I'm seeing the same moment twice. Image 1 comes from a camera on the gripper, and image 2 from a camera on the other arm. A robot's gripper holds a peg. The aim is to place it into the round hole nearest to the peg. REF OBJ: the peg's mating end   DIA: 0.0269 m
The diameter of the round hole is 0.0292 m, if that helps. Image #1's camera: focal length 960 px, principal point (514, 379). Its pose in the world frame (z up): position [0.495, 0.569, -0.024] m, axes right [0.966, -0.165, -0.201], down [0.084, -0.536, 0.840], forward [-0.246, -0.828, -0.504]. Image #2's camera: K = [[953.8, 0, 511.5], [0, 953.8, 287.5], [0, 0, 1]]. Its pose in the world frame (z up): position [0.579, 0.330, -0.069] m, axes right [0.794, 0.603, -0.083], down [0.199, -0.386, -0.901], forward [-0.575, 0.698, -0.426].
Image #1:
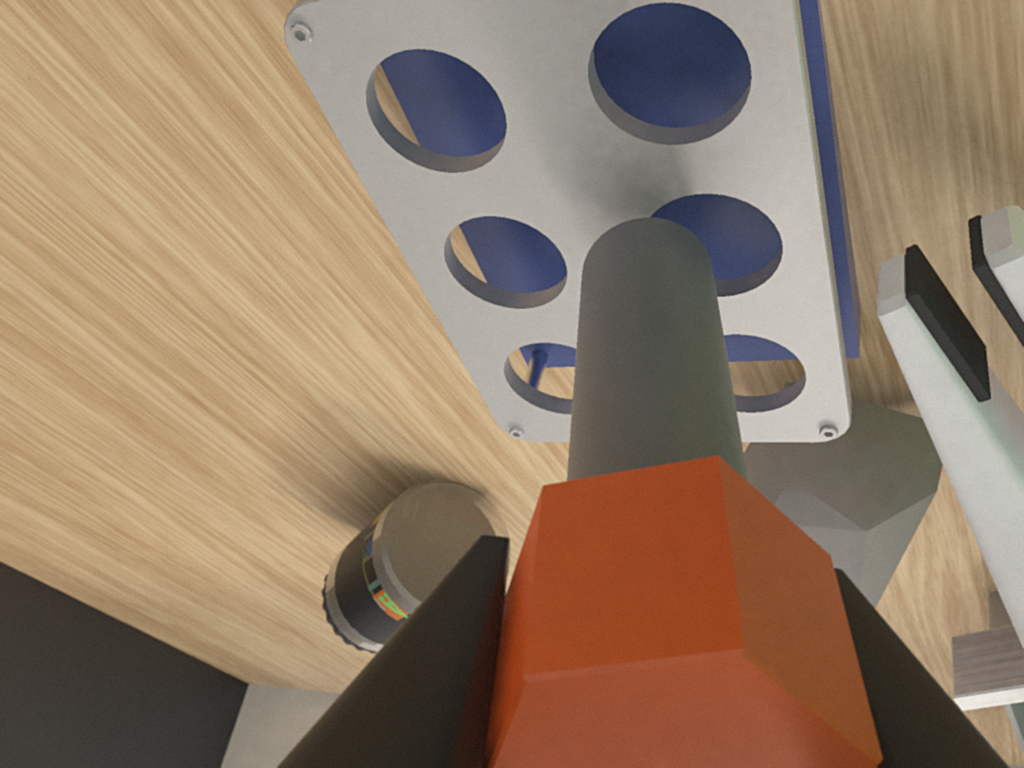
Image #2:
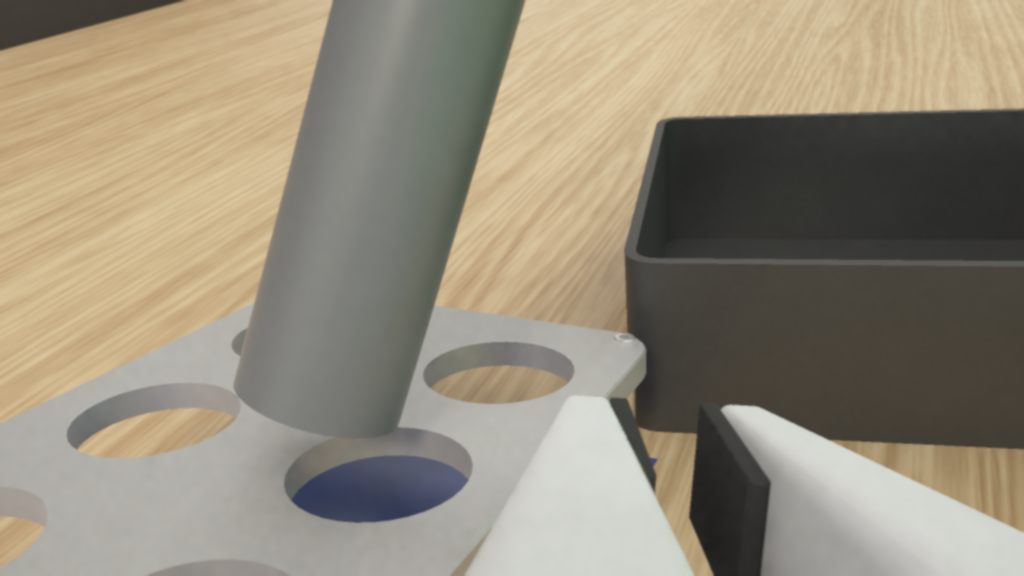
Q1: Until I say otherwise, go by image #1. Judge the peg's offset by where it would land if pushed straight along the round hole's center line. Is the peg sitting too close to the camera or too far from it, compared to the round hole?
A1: Too far

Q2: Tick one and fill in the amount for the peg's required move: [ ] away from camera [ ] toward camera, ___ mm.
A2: Toward camera, 2.6 mm

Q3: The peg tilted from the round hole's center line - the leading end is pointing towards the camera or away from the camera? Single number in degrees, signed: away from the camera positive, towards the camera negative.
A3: +19

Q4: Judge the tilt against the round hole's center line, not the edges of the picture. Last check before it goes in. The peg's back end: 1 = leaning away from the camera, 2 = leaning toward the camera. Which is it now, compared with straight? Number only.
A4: 2

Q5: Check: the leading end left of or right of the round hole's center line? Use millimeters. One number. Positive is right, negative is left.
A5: -11.7

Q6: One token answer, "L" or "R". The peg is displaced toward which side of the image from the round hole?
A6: L

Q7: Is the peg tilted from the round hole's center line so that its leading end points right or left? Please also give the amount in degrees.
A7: Left, 8°

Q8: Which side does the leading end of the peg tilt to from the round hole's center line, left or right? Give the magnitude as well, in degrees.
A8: Left, 8°

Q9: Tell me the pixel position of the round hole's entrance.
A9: (710, 248)

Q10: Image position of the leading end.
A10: (646, 277)

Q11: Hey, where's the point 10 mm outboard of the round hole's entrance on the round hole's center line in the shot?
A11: (704, 282)

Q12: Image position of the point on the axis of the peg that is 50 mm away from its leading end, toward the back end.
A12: (653, 420)

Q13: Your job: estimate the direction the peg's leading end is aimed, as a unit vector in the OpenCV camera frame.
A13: [0.09, -0.56, 0.83]

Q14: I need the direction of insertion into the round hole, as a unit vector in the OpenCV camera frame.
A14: [0.24, -0.77, 0.59]

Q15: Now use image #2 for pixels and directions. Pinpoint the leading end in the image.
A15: (318, 400)

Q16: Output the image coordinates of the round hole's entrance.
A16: (379, 470)

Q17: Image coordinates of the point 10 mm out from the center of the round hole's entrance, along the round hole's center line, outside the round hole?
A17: (374, 412)

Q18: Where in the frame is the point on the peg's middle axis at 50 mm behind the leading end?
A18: (403, 95)

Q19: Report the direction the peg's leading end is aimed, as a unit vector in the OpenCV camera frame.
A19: [-0.29, 0.94, 0.20]

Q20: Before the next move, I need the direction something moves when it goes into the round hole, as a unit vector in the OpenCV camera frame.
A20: [0.03, 0.94, 0.33]

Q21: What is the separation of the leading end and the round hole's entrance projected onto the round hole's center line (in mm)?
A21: 9.2 mm

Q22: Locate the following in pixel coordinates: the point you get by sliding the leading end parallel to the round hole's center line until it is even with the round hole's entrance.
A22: (323, 451)

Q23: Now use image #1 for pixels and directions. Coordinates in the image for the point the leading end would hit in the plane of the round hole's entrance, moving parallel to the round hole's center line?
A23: (653, 247)

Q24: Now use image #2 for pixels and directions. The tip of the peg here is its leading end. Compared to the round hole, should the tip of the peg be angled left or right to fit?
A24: Right.

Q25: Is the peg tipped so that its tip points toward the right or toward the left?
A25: Its tip points toward the left.

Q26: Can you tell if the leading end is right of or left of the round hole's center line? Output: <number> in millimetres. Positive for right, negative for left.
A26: -8.4

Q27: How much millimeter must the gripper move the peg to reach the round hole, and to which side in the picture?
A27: 8.4 mm to the right
